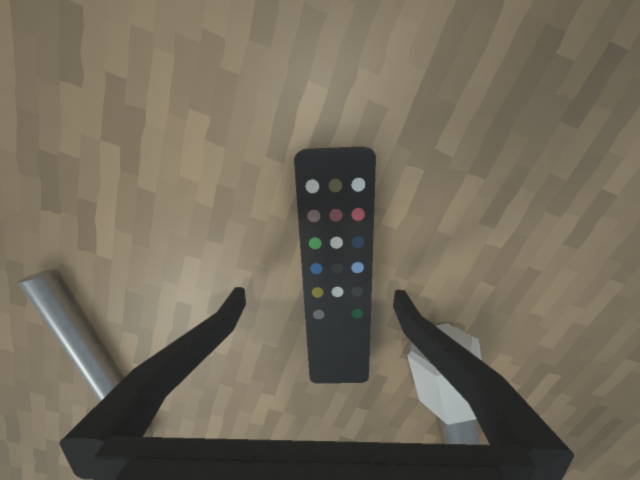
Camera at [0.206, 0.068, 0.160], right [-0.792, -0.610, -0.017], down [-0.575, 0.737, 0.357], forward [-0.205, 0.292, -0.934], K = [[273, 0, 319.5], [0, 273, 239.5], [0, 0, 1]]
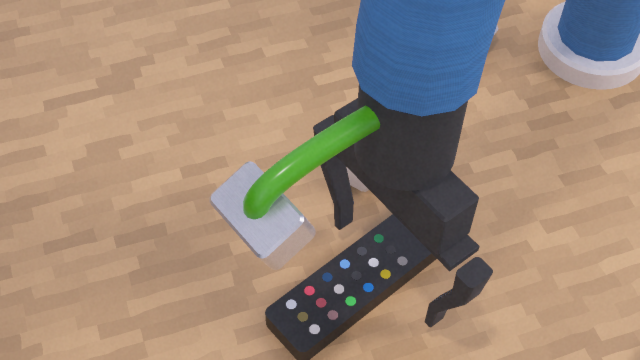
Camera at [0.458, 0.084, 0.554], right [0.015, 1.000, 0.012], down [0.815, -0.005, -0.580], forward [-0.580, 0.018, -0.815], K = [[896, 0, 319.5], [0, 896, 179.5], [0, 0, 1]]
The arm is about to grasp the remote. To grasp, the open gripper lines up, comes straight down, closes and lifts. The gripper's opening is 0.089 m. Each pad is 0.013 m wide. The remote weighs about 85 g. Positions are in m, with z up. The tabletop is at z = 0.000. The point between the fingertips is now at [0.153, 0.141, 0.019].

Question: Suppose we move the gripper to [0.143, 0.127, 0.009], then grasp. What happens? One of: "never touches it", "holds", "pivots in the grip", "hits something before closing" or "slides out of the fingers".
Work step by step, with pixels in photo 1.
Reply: Open fingertips: [274, 280] and [416, 283]
Their height above the table: 0.009 m
Way in: clear.
The fingers overlap it by 0.008 m from their tips.
Width at the pads: 0.041 m
Once gripped, the pads press on it head-on.
Weight: about 85 g
Center of mass: [336, 279], 0.002 m horizontally from the middle of where it's gripped
The pads can hold that.
Answer: holds

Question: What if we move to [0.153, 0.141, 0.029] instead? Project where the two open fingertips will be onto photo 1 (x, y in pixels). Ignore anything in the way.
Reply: [241, 305] and [397, 308]

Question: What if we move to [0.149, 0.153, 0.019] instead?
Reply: [239, 312] and [384, 315]

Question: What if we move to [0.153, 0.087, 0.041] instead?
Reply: [294, 243] and [485, 246]
